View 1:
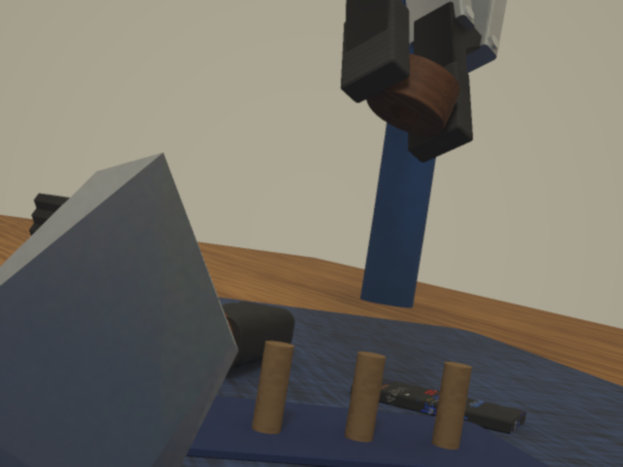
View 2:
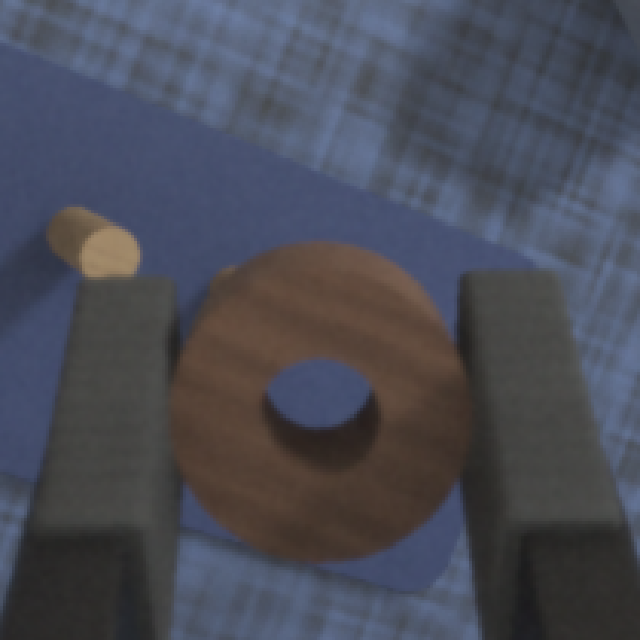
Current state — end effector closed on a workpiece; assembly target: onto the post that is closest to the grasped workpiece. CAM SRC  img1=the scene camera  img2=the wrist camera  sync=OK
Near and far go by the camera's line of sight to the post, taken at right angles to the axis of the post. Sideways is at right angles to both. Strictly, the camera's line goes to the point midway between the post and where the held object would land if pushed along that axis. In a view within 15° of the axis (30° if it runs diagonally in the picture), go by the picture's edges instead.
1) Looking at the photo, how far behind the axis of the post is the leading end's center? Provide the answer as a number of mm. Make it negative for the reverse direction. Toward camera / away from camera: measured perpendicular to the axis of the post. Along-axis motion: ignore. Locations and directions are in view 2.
+1.9
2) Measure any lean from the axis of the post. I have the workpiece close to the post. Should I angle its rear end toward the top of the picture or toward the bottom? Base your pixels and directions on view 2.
Top
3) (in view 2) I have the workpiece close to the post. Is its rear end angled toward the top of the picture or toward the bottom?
Bottom
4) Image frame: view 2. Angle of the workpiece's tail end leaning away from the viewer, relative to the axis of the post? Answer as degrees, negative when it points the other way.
-17
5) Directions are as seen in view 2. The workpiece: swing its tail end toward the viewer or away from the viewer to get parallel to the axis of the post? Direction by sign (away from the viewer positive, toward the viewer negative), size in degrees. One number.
+17
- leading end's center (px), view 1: [404, 113]
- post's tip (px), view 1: [371, 354]
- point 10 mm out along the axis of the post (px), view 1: [377, 318]
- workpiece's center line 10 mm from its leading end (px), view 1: [418, 82]
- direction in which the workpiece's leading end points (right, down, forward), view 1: [-0.41, 0.88, -0.24]
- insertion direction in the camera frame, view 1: [-0.16, 0.99, 0.01]
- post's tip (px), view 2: [110, 256]
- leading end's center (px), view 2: [318, 374]
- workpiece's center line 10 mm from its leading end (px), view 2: [319, 411]
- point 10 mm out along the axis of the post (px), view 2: [130, 269]
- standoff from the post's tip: 65.2 mm
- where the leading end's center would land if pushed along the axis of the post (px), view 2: [126, 258]
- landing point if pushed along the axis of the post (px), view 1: [365, 354]
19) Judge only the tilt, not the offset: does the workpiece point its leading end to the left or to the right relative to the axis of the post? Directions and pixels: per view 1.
left
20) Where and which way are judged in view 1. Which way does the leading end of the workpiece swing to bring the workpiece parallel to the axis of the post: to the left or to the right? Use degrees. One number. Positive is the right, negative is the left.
+14
